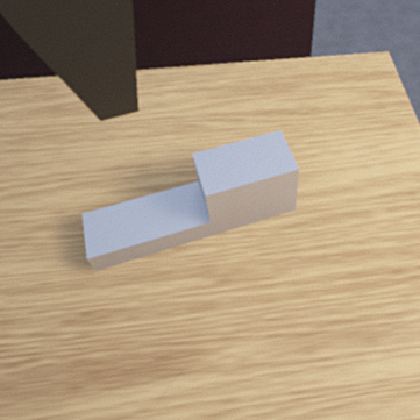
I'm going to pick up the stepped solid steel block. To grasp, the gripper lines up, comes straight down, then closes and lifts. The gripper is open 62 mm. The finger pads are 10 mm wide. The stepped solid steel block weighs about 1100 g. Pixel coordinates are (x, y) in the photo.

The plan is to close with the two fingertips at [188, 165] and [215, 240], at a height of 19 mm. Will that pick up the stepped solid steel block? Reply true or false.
true
